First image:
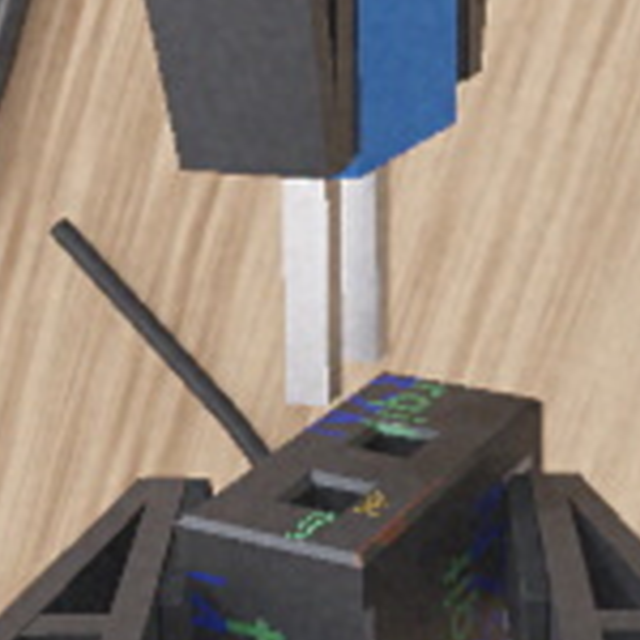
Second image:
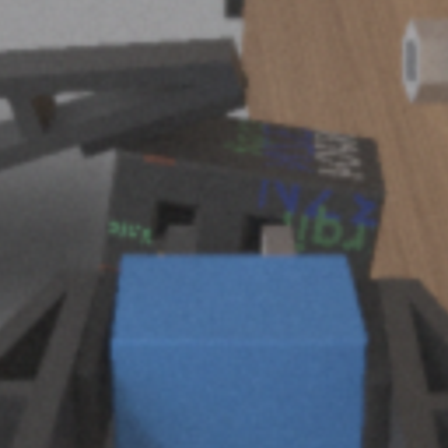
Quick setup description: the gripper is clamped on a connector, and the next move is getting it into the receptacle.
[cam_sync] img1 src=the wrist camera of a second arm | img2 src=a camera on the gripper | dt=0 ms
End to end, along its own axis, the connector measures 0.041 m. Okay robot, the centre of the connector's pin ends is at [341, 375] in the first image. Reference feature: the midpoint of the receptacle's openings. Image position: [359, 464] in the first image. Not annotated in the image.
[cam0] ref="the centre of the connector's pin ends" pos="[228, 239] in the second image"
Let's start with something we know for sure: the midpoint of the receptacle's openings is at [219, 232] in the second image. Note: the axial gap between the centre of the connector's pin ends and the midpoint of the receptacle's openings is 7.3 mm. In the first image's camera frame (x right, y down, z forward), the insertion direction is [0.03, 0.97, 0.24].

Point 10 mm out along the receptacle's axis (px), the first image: [356, 354]
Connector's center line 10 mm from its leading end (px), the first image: [339, 262]
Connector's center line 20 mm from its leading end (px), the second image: [233, 308]
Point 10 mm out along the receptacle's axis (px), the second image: [216, 263]
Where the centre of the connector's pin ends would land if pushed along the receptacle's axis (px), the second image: [231, 217]
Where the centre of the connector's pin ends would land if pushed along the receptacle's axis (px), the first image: [343, 454]
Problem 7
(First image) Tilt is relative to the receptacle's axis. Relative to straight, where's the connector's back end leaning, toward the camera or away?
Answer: It's leaning away from the camera.
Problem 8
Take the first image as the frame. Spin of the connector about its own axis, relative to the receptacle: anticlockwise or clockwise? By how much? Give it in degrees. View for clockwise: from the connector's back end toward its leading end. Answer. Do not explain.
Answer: 8° anticlockwise
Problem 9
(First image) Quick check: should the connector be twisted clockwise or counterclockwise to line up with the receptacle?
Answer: clockwise
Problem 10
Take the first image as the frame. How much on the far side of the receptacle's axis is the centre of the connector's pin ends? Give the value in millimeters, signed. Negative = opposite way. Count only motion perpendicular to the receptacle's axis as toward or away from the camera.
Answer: 2.1
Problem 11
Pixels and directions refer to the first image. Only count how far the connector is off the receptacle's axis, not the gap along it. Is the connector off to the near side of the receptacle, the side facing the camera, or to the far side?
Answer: far
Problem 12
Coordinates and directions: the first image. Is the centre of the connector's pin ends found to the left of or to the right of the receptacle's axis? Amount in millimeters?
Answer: 1.4 mm left
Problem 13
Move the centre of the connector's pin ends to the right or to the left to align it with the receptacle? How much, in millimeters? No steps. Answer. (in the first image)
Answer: 1.4 mm right
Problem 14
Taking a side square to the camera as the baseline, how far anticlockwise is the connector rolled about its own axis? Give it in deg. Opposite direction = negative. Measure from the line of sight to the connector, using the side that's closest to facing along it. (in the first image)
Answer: -21
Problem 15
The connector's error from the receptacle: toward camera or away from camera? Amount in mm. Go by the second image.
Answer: Toward camera, 2.2 mm.
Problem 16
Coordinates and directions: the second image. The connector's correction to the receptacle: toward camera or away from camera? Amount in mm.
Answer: Away from camera, 2.2 mm.
